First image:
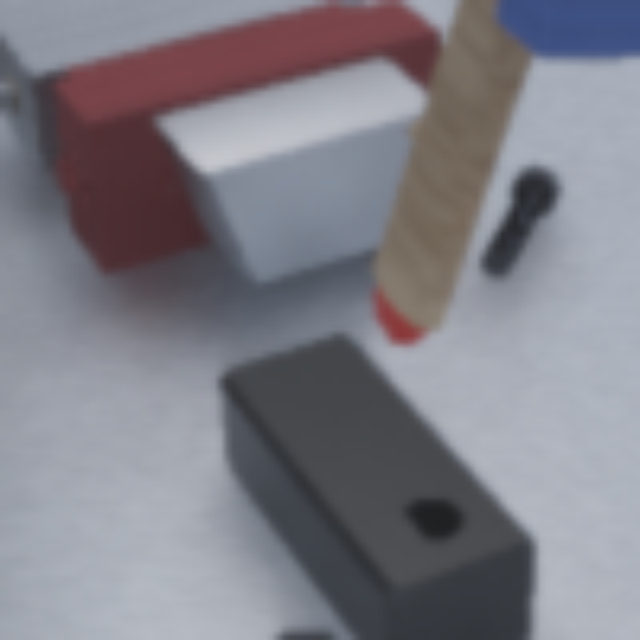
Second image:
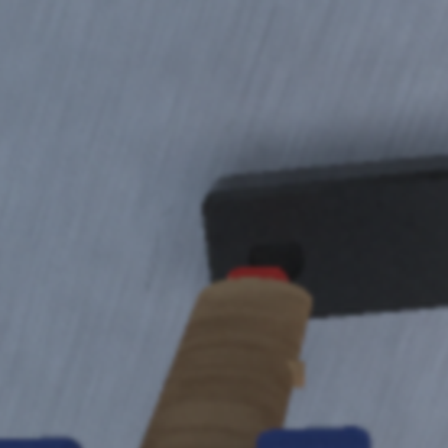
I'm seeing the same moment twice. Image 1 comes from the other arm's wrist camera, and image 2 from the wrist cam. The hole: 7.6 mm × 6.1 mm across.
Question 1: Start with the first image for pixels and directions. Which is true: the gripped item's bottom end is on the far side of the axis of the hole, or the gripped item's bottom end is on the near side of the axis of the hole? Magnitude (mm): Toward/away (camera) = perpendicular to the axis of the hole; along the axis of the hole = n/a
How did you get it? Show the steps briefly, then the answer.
The first image: tip at [396, 331], hole at [431, 519]
The second image: tip at [260, 279], hole at [276, 259]
Let g be the gap along the axis, d the offset away from the first image's camera, and s the offset to the right in the first image
s ≈ -3.4 mm
In the first image it looks 19.7 mm out along the axis: 0.76 g + 0.65 d + 0.01 s = 19.7
In the second image it looks -1.3 mm across the axis (right is positive): 0.99 d - 0.17 s = -1.3
Solving: g = 27.6 mm, d = -1.9 mm
So: 1.9 mm to the near side
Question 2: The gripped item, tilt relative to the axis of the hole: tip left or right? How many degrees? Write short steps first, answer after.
Tip at [396, 331]
30 mm back along its center line: [475, 85]
If it were straight, that would be at [391, 77]
The difference has a component of 84.2 px right
At about 10.28 px/mm, that's 84.2 / 10.28 = 8.2 mm
Its tail end leans asin(8.2 / 30) = 16° that way, so its tip points left
So: 16° left
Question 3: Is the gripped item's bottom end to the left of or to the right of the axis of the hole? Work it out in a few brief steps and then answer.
Tip at [396, 331], hole at [431, 519]
Gap along the axis ≈ 27.6 mm
Pushed straight in, it lands at [402, 531]
Its miss has a component of 29.7 px left
Scale that way ≈ 8.8 px/mm
Offset = 29.7 / 8.8 = 3.4 mm
So: left
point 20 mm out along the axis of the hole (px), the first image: [428, 378]
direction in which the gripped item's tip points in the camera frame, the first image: [-0.33, 0.82, 0.47]
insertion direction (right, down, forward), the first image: [-0.07, 0.84, 0.54]
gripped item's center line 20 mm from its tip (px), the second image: [232, 370]
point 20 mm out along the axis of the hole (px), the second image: [269, 295]
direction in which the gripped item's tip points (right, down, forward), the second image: [0.17, -0.51, 0.84]
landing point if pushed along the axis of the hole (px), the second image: [272, 232]
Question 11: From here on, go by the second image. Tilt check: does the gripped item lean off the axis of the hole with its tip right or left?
right
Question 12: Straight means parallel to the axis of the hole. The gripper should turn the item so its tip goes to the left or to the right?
So the tip goes to the left.
